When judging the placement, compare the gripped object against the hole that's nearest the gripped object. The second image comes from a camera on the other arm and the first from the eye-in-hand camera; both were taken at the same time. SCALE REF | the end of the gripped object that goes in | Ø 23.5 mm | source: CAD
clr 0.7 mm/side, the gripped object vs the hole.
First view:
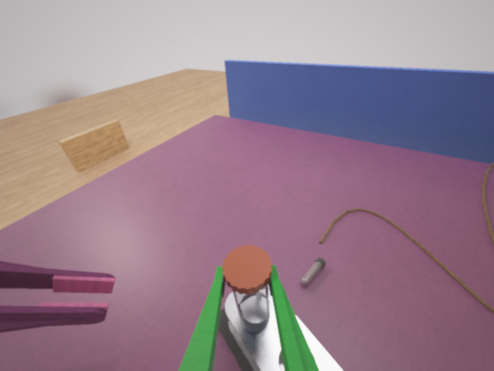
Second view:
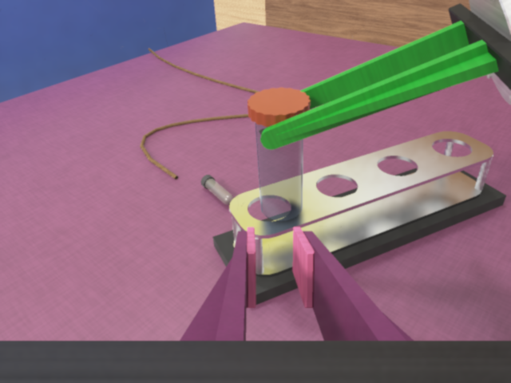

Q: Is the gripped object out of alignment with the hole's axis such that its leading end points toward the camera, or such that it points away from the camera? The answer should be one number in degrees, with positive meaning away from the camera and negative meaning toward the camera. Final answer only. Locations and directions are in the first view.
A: -0.1
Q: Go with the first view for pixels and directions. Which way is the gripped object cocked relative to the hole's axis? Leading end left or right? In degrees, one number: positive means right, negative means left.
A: +2.6
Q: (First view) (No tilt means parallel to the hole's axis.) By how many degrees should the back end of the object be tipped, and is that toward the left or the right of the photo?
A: 2.6°, toward the right.
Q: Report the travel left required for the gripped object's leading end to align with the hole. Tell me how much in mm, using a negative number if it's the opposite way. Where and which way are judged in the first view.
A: -1
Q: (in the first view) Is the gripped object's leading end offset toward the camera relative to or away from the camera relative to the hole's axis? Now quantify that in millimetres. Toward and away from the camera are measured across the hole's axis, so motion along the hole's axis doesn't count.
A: toward, 7 mm
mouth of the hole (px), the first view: (255, 306)
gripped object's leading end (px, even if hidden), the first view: (254, 315)
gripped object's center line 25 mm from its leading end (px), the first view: (252, 299)
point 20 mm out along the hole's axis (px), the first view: (254, 293)
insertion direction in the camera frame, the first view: [0.05, 0.79, 0.61]
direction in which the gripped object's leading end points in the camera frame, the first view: [0.09, 0.79, 0.61]
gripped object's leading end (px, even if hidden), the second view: (281, 208)
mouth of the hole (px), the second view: (269, 207)
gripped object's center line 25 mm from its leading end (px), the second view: (280, 172)
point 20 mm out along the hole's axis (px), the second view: (268, 178)
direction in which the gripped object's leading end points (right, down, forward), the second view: [0.07, 0.79, 0.61]
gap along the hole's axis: 1 mm
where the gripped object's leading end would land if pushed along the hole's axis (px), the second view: (281, 209)
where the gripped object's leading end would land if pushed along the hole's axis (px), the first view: (254, 315)
